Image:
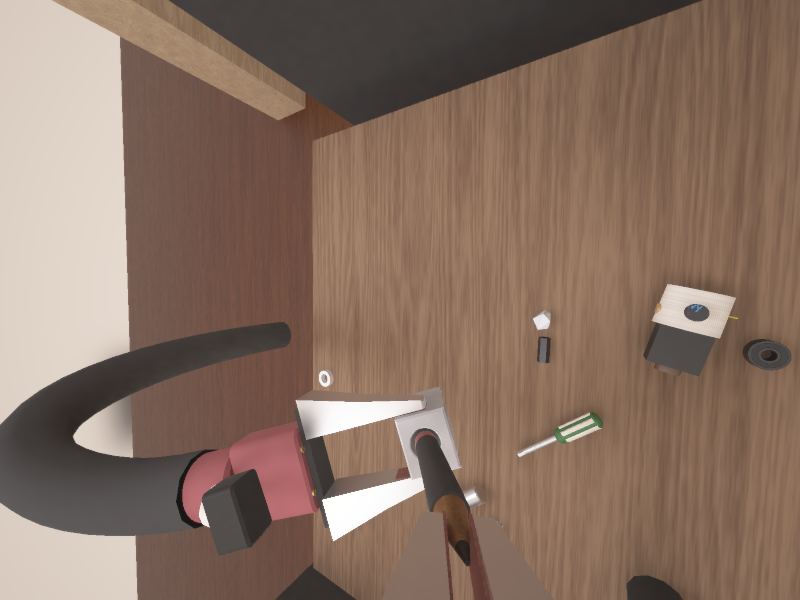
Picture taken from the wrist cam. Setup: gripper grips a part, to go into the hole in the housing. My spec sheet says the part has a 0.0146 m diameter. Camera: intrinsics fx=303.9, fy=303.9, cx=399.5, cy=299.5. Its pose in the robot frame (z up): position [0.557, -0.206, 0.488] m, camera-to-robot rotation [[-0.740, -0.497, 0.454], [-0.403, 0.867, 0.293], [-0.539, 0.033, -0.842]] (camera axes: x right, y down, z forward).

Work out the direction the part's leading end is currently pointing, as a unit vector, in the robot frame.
[0.37, 0.45, -0.81]
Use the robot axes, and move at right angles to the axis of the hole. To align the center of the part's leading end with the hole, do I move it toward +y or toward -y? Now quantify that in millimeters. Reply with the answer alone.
+y, 9.7 mm
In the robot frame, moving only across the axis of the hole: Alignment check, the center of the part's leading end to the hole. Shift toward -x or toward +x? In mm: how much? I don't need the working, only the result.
-x, 5.4 mm
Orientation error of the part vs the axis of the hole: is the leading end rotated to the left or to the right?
Left
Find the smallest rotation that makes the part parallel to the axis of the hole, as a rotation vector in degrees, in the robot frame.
[-10, 1, -4]
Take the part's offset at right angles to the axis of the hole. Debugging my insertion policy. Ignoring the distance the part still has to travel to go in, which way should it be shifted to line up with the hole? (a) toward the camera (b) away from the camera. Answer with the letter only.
b
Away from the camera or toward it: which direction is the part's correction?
Away from the camera.
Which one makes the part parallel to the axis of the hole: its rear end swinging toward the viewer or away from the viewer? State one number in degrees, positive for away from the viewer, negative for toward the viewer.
9
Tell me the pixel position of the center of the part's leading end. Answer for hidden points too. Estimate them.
[425, 442]
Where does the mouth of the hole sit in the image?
[425, 443]
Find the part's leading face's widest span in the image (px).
20 px
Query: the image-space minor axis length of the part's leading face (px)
19 px
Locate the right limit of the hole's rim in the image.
[440, 444]
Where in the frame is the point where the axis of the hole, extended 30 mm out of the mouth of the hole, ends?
[425, 464]
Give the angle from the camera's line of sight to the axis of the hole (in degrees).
23 degrees
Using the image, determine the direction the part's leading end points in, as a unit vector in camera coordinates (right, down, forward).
[-0.01, 0.18, 0.98]
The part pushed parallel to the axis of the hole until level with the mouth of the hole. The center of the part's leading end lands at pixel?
[425, 428]
